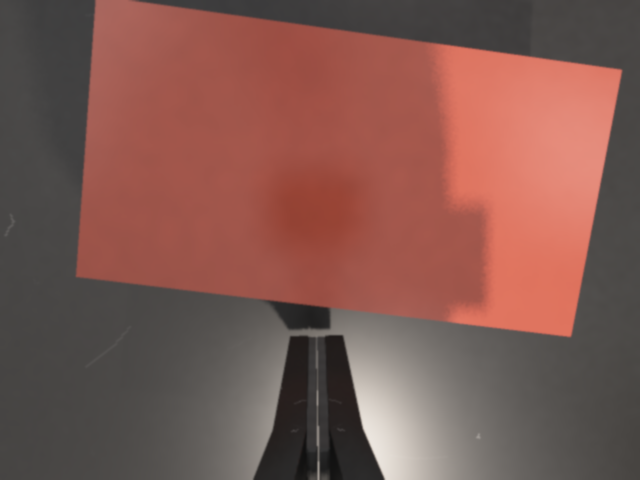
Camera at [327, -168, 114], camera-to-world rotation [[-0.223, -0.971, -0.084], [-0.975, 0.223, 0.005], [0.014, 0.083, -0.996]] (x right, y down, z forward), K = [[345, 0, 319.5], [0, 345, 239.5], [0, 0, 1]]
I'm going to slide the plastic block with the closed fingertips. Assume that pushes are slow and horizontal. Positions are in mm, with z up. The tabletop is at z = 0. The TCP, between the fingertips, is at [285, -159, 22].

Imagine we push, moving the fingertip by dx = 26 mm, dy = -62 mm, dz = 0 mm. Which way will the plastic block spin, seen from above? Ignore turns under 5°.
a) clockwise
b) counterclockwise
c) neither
b
